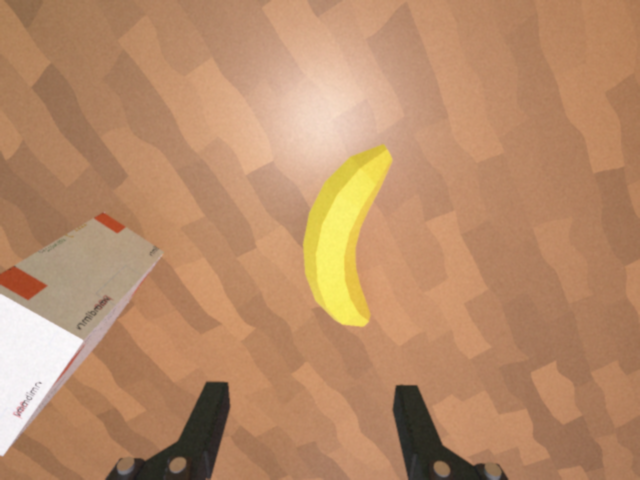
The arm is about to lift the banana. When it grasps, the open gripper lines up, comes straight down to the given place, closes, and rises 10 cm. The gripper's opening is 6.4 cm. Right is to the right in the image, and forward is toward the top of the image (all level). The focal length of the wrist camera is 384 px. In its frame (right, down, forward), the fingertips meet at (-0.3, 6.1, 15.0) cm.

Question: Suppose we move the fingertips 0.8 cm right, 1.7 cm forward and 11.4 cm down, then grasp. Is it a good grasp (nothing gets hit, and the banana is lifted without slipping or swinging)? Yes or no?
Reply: Yes

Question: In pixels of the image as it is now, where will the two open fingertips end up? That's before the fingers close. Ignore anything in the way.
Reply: (277, 242) and (376, 244)

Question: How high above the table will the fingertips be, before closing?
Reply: 0.8 cm

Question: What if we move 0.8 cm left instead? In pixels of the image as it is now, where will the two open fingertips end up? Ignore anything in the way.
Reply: (209, 394) and (373, 397)

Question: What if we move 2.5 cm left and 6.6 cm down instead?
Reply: (209, 304) and (326, 306)

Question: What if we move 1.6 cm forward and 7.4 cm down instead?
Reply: (255, 272) and (371, 274)

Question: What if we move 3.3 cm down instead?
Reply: (244, 341) and (381, 344)

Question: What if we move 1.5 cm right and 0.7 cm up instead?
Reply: (264, 409) and (436, 412)

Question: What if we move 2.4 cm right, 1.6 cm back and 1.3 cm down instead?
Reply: (294, 400) and (439, 403)

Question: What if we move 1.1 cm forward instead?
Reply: (226, 371) and (396, 374)

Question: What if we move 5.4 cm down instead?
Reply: (252, 316) and (375, 318)
